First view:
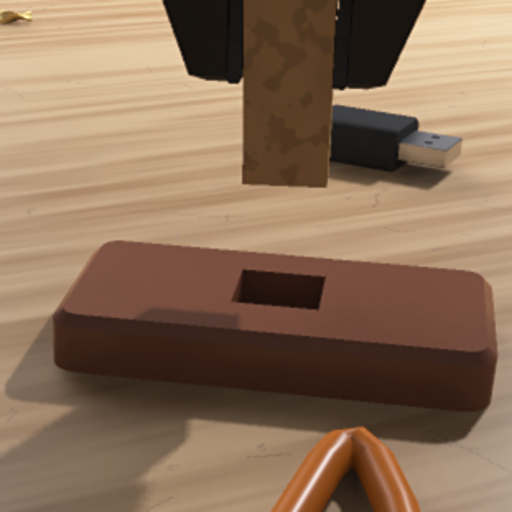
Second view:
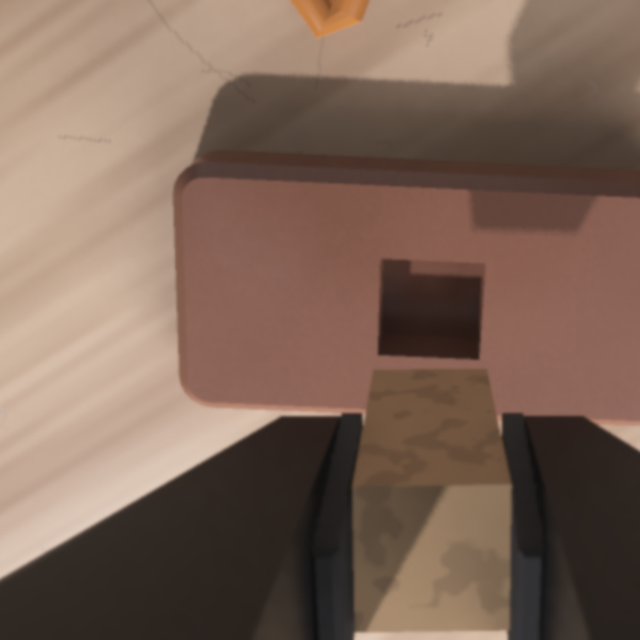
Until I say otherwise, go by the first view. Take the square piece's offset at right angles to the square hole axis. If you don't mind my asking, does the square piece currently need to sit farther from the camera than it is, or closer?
closer

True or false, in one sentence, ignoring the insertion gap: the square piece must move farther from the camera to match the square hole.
False, it must not move farther from the camera.

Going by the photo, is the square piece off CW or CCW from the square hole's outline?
It's off 3° CCW.

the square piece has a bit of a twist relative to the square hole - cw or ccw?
ccw

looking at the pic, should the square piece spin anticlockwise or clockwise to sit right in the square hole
clockwise

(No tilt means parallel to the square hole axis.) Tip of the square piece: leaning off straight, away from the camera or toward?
Away

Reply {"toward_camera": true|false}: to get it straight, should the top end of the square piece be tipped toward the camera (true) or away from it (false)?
{"toward_camera": false}

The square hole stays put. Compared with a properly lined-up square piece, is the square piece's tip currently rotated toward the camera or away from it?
The tip is rotated 7° away from the camera.

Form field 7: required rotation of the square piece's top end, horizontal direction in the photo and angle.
Right, 2°

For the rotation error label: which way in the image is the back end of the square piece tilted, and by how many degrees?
Left, 2°

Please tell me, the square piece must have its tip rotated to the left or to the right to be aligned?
To the left.
